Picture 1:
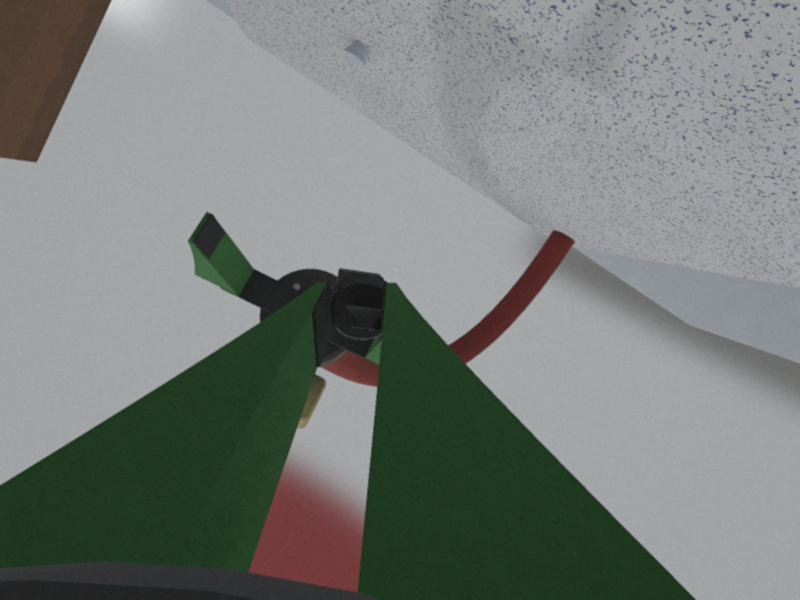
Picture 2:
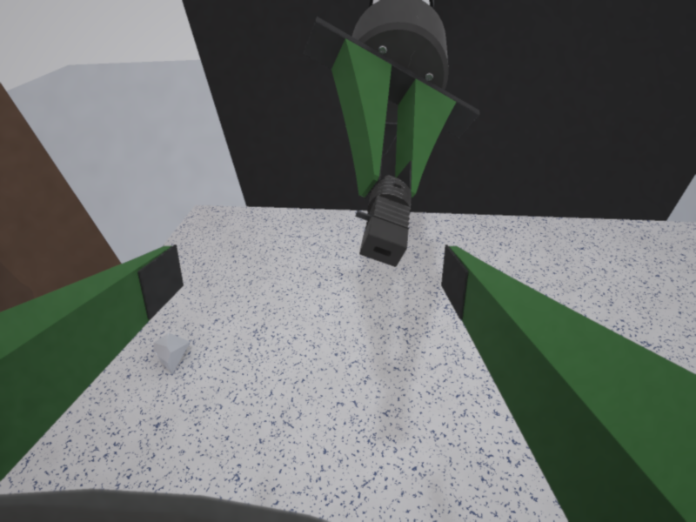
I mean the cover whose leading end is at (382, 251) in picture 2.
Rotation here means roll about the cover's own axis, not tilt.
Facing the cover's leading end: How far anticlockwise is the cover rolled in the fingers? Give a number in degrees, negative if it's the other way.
+9.3

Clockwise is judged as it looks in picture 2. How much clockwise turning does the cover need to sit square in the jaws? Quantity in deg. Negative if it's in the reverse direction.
+9.3

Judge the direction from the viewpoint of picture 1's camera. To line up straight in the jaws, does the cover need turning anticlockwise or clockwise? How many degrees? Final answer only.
anticlockwise, 9.3°

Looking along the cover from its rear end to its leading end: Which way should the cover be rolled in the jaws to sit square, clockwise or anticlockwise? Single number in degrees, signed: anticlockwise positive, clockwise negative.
+9.3
